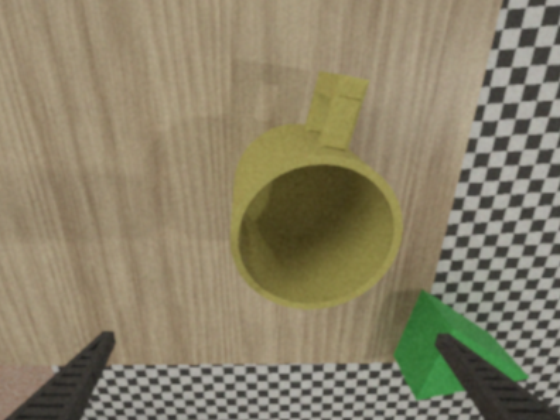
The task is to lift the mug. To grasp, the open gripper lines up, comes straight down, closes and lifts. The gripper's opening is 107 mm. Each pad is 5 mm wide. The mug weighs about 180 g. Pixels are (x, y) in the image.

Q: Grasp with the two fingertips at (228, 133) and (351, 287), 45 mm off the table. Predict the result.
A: It's held firmly, and lifts cleanly.
